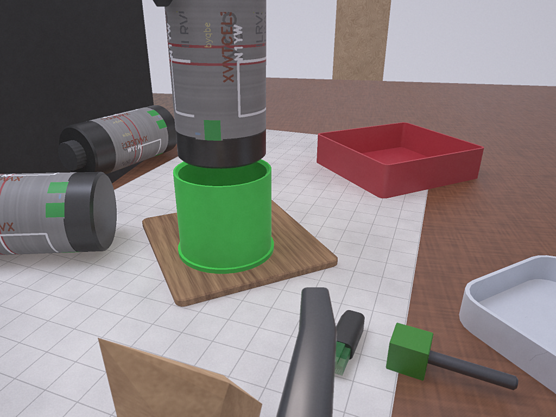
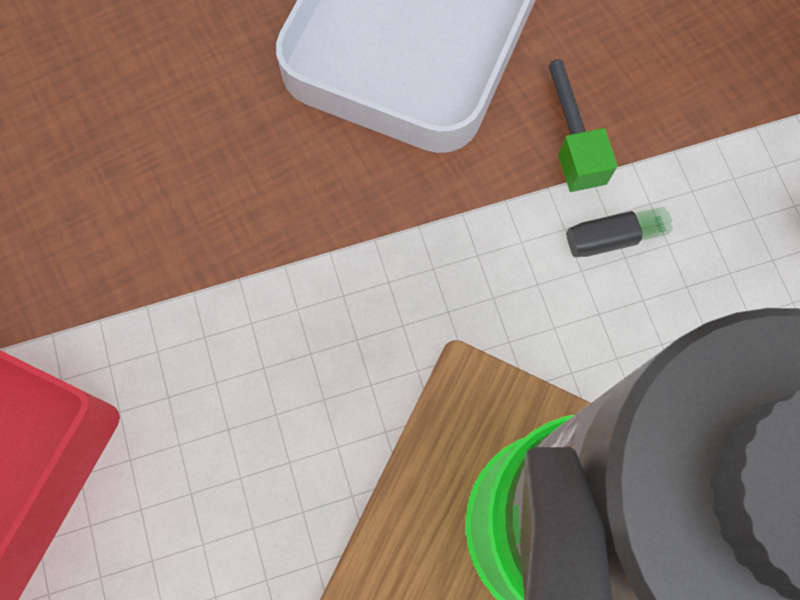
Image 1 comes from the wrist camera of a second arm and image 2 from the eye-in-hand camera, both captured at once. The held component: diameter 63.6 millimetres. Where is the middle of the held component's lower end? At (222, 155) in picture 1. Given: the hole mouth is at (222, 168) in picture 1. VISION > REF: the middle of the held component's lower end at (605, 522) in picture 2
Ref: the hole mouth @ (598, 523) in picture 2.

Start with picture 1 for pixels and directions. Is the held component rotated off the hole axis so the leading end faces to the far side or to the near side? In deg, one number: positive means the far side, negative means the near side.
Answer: 0

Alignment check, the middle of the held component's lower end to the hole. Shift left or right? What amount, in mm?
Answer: 0.3 mm left

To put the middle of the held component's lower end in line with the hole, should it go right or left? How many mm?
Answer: 0.3 mm left

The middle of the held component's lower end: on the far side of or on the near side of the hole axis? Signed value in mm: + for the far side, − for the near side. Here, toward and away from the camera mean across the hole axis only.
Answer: 0.1
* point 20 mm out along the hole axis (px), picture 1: (221, 142)
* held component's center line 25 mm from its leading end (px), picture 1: (221, 120)
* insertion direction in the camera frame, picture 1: [-0.01, 0.91, 0.42]
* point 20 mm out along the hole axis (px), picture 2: (614, 521)
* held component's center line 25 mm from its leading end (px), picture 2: (627, 519)
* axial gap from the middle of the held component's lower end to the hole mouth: 10.5 mm
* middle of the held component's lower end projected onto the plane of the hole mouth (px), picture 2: (597, 522)
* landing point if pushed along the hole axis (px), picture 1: (223, 168)

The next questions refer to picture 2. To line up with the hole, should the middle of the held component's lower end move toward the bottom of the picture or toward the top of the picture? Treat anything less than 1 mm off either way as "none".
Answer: none

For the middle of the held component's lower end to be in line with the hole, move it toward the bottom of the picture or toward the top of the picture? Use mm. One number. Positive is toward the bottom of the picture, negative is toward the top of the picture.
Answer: 0.1
